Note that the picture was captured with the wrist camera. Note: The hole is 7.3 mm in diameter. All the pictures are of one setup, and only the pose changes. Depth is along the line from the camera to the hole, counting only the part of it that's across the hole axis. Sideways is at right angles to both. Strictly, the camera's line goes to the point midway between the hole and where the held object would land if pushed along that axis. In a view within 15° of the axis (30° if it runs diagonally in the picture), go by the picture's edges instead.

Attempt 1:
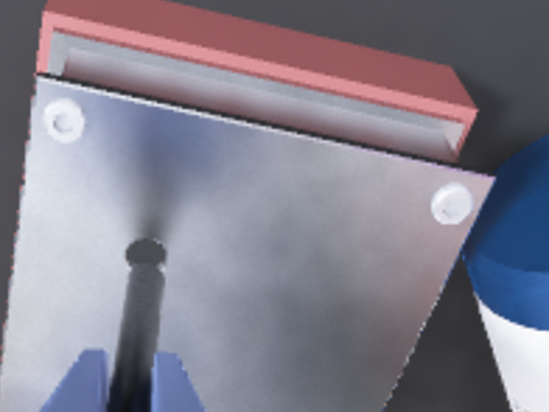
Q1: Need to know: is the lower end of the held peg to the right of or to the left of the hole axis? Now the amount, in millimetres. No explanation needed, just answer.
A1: right, 0.3 mm

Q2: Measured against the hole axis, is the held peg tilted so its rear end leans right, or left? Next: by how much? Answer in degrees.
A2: left, 2°

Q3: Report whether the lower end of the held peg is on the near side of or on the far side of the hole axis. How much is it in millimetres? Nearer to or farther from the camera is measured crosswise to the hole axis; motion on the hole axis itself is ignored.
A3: far side, 0.2 mm
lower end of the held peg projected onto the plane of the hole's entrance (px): (147, 259)

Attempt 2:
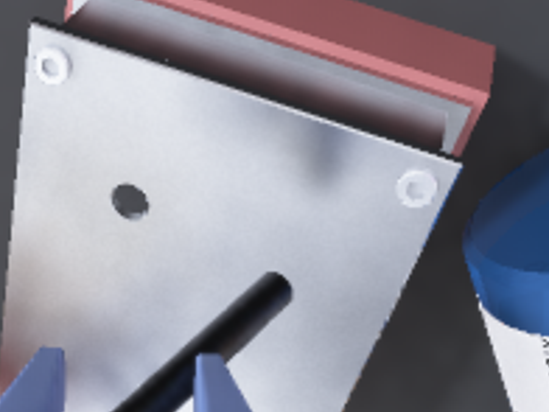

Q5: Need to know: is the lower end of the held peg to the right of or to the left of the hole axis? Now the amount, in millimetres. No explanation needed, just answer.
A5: right, 30.2 mm

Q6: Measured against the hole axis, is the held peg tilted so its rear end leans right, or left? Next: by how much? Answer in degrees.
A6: left, 18°

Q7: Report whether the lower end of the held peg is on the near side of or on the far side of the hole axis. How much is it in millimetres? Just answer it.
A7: near side, 12.9 mm
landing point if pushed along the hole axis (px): (300, 225)

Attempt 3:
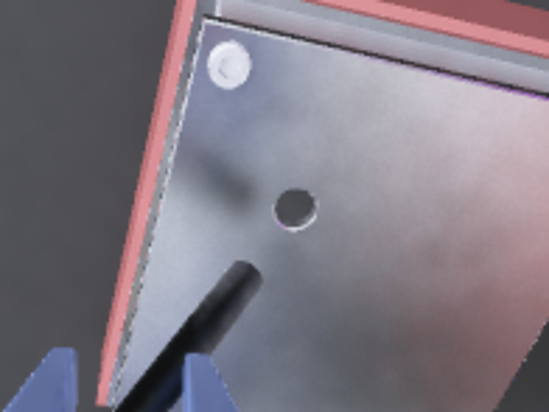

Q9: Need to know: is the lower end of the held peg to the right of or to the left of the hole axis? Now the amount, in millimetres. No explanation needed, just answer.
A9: left, 10.0 mm

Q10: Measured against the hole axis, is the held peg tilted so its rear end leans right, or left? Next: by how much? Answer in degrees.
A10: left, 29°

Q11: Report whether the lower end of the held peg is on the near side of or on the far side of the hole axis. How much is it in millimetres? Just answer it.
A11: far side, 2.8 mm
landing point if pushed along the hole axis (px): (241, 233)

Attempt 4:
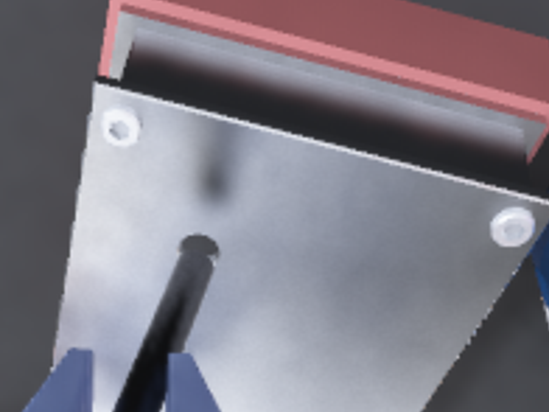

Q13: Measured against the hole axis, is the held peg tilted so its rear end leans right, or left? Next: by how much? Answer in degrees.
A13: left, 8°

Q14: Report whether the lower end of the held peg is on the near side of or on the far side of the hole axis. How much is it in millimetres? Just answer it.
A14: near side, 5.7 mm
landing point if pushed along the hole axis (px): (202, 227)

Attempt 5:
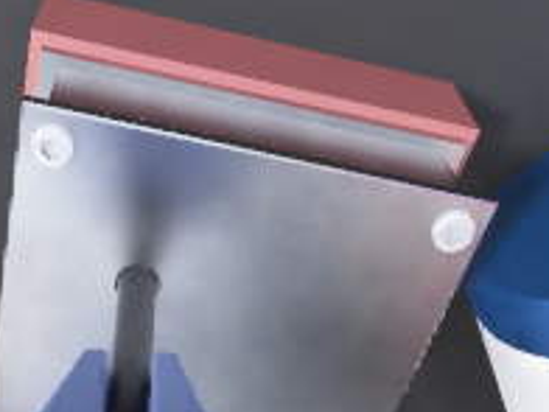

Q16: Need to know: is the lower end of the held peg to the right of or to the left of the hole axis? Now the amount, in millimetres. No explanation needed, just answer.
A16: 0.0 mm

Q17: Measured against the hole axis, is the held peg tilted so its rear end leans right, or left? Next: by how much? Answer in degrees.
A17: 0°

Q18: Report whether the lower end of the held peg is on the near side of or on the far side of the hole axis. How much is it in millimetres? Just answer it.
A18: 0.0 mm
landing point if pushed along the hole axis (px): (137, 284)
